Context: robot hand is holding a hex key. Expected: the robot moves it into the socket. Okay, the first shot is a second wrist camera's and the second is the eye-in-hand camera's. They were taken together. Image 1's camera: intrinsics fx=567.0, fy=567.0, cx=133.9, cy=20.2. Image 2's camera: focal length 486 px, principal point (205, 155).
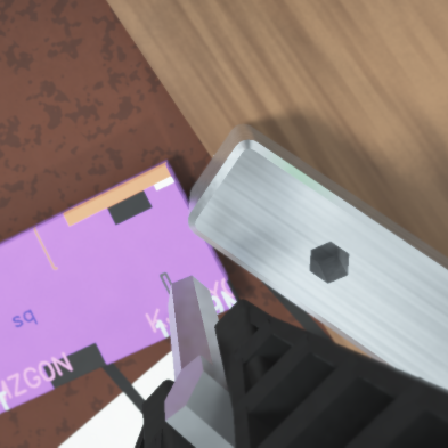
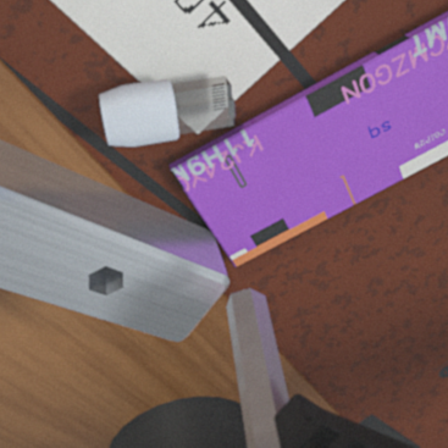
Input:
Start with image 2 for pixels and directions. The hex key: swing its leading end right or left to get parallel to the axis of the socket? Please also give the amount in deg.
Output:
left, 6.7 degrees
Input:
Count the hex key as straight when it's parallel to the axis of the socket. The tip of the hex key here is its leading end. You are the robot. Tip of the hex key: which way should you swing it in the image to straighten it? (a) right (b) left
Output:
b
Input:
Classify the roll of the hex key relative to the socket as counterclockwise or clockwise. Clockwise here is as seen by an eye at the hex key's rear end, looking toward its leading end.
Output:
clockwise
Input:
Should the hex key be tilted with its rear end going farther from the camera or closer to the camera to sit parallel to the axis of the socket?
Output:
closer
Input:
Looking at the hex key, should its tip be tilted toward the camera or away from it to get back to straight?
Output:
away
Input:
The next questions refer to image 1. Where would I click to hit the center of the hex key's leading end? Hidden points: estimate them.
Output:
(188, 297)
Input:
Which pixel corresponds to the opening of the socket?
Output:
(329, 262)
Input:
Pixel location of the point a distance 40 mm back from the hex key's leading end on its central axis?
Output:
(207, 392)
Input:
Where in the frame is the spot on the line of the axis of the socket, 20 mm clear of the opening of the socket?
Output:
(350, 304)
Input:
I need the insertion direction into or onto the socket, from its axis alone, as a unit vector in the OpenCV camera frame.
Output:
[0.12, -0.01, 0.99]
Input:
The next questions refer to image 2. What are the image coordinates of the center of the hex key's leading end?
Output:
(245, 299)
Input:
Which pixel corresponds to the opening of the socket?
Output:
(106, 281)
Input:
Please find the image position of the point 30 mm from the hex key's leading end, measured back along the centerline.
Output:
(269, 426)
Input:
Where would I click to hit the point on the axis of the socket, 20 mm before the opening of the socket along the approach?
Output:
(107, 342)
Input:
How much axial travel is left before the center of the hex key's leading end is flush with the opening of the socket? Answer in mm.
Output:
16 mm
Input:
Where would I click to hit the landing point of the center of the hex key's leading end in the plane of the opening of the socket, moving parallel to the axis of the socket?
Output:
(230, 258)
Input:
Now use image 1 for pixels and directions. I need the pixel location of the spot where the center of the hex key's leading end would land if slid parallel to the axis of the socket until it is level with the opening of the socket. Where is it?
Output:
(190, 266)
